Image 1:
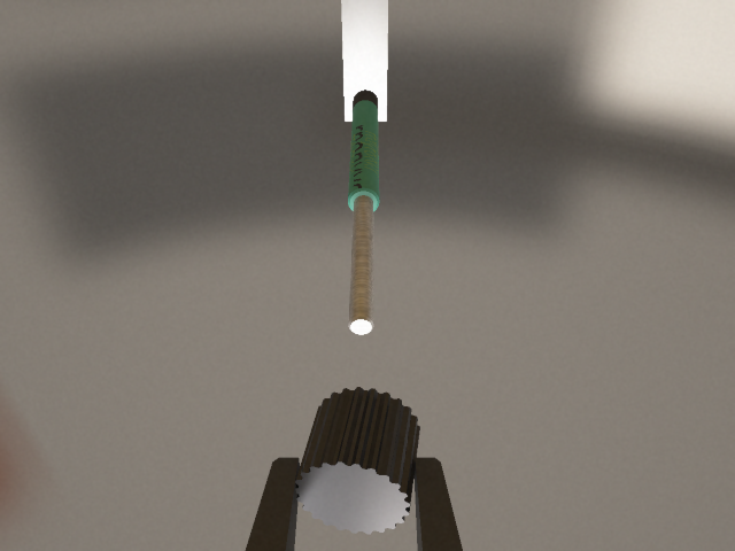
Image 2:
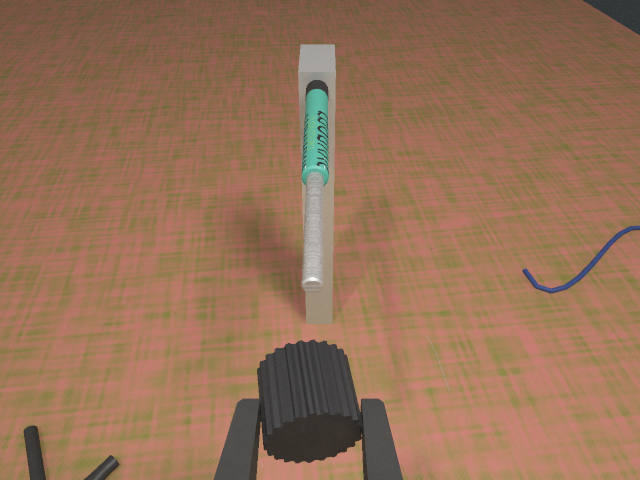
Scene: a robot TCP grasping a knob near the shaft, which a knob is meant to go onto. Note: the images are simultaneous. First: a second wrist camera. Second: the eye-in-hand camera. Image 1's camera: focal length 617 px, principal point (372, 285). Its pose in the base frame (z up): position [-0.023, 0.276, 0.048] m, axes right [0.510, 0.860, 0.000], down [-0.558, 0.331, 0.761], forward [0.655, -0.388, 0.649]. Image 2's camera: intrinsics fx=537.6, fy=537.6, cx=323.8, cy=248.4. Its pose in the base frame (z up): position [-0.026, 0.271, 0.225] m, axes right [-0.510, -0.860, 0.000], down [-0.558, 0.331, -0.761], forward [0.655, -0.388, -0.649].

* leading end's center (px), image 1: (367, 424)
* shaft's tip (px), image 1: (361, 327)
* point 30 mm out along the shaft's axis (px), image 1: (358, 452)
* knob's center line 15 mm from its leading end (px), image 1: (351, 498)
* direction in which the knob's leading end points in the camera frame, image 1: [0.16, -0.59, 0.79]
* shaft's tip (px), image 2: (312, 286)
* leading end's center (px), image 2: (302, 367)
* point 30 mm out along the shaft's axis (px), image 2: (309, 396)
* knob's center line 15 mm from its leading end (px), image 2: (313, 437)
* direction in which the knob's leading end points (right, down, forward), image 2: [-0.16, -0.69, 0.71]
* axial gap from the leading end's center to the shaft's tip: 24 mm
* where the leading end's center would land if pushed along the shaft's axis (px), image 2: (305, 285)
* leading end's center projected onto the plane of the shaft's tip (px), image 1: (368, 329)
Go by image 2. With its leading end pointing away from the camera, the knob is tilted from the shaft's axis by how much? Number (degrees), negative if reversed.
-3.2
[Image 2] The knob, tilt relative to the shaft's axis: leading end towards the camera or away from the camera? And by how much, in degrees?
towards, 3.2 deg
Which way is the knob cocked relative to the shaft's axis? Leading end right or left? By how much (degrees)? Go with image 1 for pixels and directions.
right, 9.3 deg
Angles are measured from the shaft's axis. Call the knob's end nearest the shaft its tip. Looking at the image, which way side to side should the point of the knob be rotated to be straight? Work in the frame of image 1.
Left
